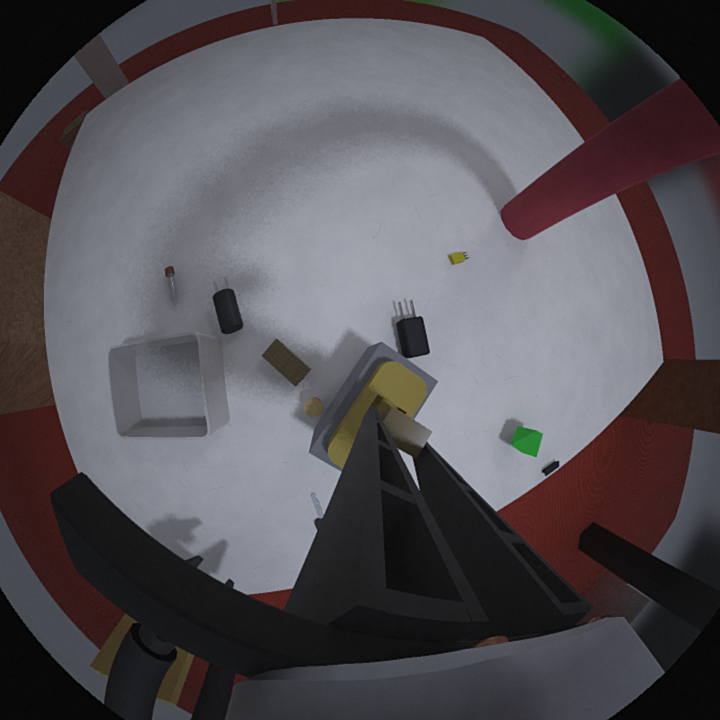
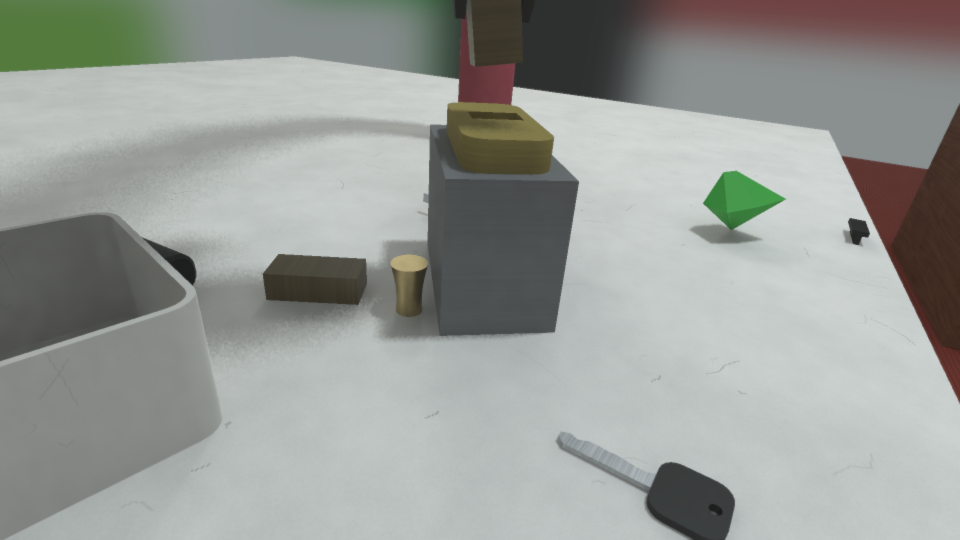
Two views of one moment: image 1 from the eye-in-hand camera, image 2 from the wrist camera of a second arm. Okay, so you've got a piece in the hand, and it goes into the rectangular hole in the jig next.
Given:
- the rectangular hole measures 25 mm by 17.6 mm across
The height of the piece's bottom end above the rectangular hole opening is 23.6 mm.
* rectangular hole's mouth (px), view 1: (385, 413)
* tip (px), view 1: (391, 419)
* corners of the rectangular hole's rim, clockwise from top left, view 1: (378, 393), (406, 412), (393, 433), (364, 415)
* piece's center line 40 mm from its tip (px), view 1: (402, 431)
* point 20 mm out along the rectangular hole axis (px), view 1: (392, 420)
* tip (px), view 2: (495, 63)
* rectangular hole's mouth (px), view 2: (495, 115)
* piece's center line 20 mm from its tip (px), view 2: (493, 15)
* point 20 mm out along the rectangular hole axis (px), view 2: (498, 71)
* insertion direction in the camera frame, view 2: [-0.06, 0.89, 0.45]
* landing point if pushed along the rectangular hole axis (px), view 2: (491, 115)
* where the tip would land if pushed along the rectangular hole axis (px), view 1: (384, 412)

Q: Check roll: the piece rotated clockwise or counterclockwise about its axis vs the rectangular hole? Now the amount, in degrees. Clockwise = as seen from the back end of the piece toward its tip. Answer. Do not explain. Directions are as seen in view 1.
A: counterclockwise, 2°

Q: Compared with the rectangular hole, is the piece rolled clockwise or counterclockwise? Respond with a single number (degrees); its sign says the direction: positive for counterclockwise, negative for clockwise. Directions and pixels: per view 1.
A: +2

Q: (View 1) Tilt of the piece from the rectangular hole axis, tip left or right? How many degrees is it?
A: right, 6°

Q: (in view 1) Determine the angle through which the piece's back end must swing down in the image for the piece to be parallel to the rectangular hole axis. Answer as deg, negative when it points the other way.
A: +5

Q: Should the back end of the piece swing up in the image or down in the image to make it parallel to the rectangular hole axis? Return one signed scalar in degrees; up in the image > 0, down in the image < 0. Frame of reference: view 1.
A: -5

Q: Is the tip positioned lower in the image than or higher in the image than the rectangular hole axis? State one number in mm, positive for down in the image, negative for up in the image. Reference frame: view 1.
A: -0.9

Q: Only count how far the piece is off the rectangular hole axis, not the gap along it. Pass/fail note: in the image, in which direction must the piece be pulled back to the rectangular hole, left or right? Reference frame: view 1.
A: Right

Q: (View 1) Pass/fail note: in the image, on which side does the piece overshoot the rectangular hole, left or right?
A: Left

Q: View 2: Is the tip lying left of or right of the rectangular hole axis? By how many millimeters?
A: left, 1.5 mm
